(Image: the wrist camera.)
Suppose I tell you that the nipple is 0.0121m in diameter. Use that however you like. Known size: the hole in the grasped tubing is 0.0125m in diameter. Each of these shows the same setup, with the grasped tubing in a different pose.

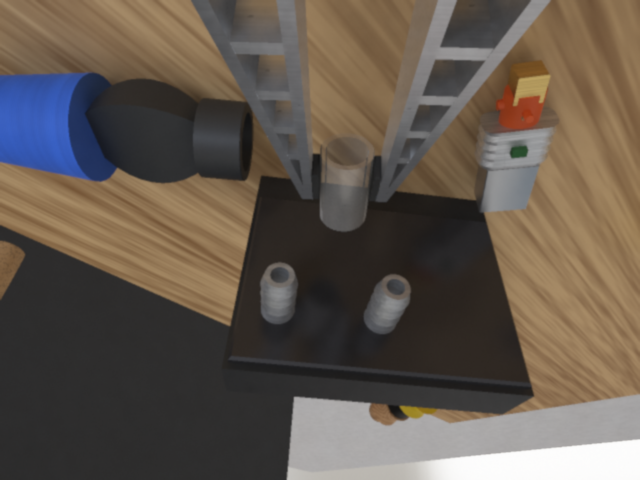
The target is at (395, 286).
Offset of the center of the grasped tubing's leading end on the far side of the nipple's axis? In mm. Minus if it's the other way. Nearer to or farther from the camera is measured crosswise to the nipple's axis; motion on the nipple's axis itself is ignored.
18.3
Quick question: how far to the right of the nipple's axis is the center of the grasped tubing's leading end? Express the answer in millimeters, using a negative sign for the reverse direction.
-24.4

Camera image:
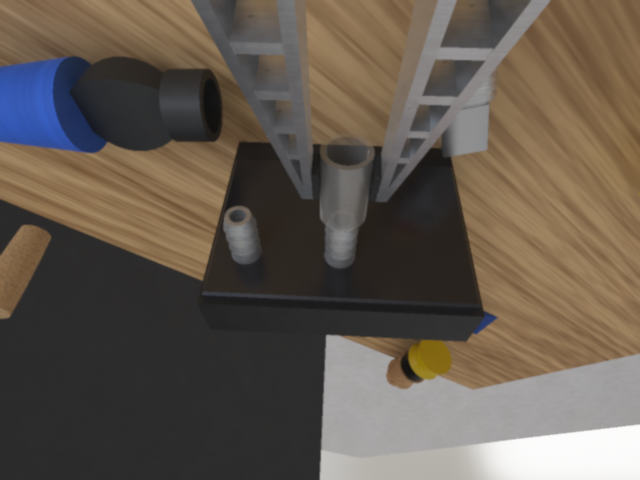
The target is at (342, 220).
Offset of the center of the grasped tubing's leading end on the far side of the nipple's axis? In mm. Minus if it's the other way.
0.0
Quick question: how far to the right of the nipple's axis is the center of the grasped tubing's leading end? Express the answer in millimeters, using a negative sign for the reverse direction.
0.0

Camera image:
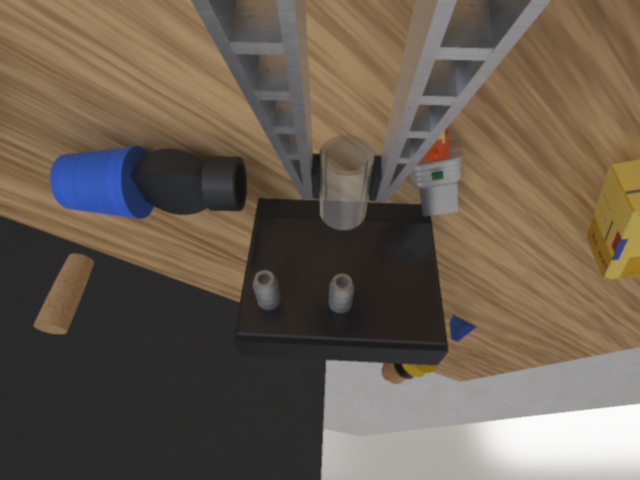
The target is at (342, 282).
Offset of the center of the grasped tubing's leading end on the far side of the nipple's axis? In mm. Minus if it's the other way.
-3.7
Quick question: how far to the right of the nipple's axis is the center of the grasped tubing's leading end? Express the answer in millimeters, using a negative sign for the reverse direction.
-2.1

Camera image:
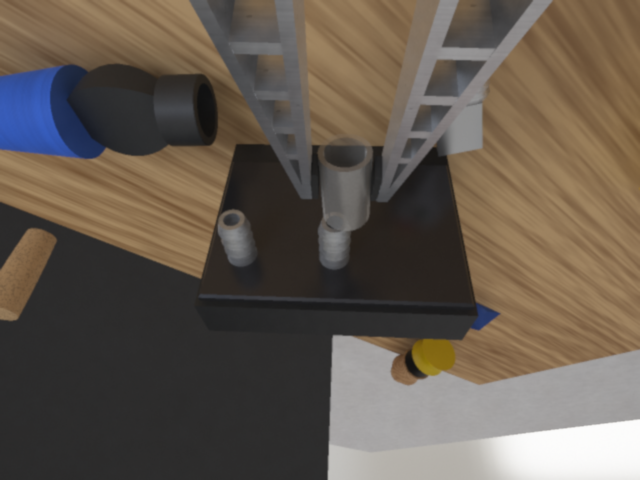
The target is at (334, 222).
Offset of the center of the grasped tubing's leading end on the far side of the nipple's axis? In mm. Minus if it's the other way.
0.2
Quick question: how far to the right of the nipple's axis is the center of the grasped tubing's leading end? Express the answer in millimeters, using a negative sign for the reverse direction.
4.0

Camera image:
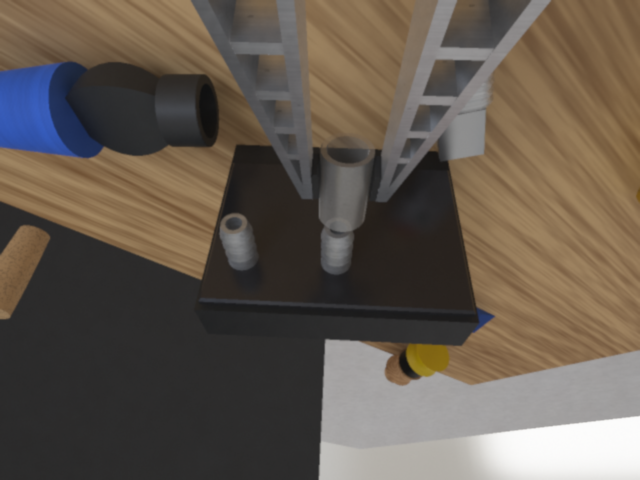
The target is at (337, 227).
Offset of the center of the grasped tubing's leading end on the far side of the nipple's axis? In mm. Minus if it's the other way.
1.5
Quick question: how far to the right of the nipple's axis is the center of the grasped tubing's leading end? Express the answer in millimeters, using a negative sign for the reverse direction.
1.0

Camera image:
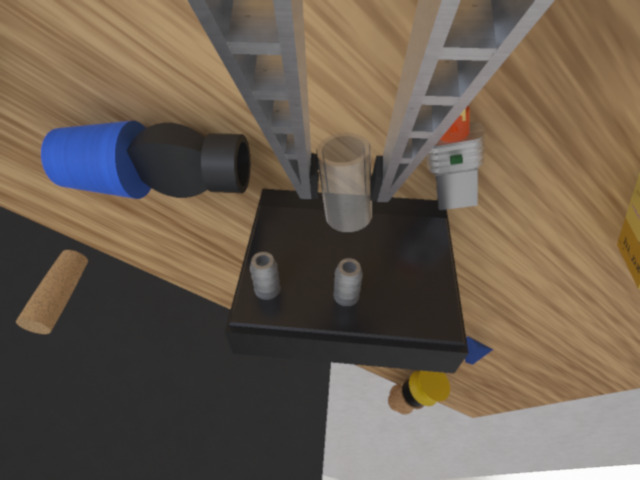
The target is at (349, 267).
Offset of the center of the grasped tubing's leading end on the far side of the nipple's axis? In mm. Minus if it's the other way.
-4.8
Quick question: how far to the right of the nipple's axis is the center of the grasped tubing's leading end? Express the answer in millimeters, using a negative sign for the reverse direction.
-2.1

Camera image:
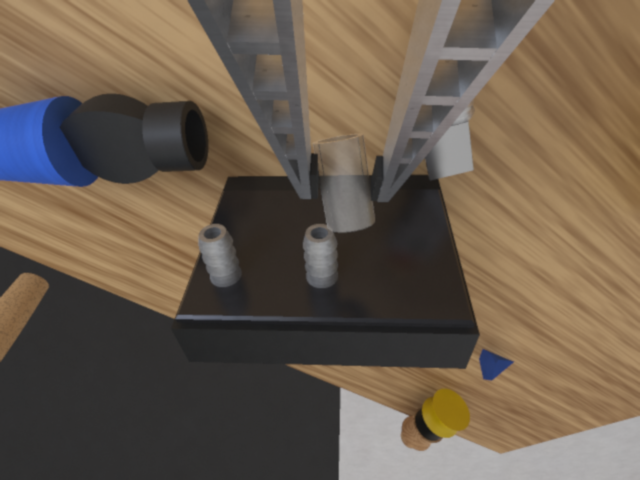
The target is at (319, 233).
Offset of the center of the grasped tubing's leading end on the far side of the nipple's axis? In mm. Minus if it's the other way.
-0.5
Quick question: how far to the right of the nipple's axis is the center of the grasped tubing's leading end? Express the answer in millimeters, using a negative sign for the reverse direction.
10.8

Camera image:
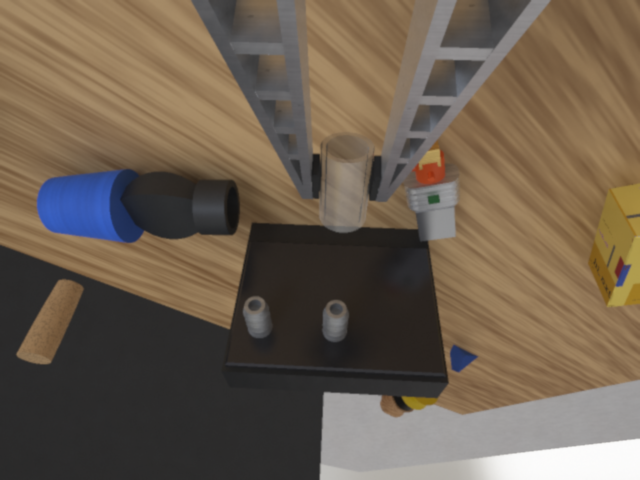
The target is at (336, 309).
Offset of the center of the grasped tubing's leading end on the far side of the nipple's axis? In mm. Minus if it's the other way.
3.9
